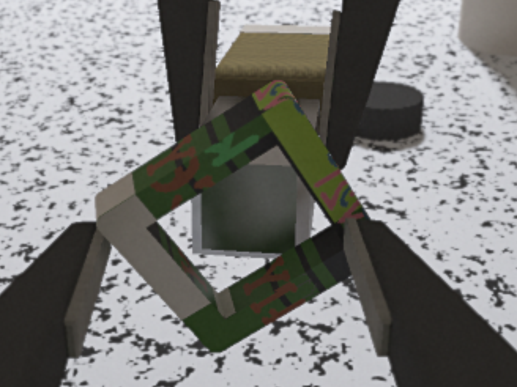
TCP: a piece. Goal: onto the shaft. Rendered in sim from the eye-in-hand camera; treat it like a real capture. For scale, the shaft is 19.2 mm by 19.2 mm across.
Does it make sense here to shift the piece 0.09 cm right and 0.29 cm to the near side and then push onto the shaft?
Not yet. That move goes the wrong way. Tilt the piece's rear end 20.6 deg left and 3.9 deg to the near side, pivoting on its leading end. Roll it 31.3 deg clockwise, as seen from its rear end. Move the piece 0.09 cm right and 0.29 cm to the far side. Then guide it straight on.
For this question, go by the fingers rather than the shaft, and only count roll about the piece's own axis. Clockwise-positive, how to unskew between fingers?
+31.1°
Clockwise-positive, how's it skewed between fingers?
-31.1°
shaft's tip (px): (248, 209)
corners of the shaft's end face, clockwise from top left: (200, 161), (297, 166), (294, 254), (201, 249)
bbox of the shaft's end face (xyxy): [200, 161, 297, 254]
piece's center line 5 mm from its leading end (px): (247, 232)
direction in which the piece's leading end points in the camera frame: [-0.18, -0.52, 0.84]
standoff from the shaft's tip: 0.87 cm
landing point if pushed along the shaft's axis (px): (248, 191)
